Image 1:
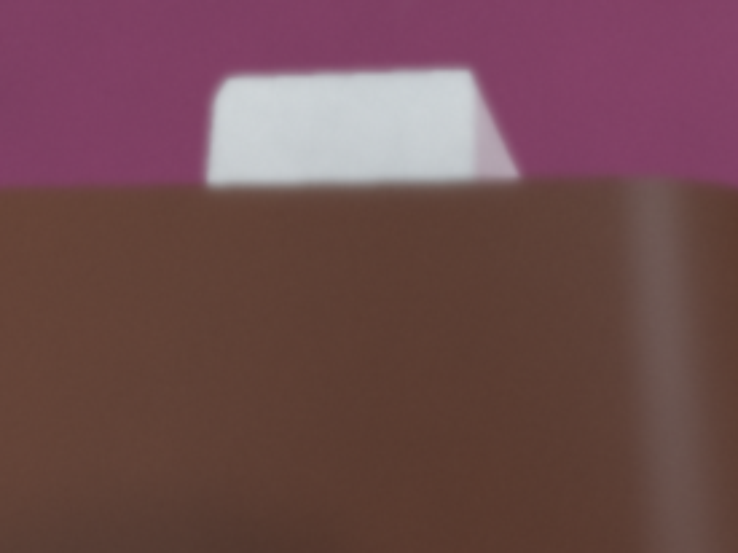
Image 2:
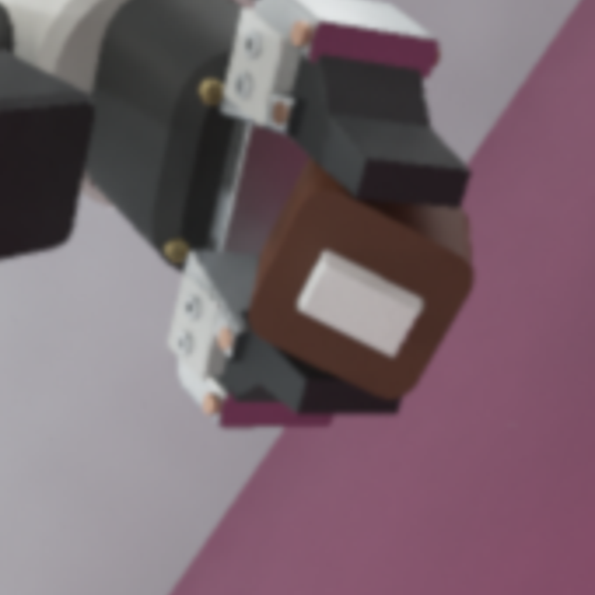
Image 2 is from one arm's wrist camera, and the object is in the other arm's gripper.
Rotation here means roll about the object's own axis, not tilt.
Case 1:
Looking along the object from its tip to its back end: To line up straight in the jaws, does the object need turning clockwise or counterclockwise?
counterclockwise

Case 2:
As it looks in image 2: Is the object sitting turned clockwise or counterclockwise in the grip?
clockwise

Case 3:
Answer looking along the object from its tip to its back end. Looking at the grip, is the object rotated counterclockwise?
no

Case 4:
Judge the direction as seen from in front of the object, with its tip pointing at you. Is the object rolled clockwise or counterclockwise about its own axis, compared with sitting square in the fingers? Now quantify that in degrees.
clockwise, 11.9 deg
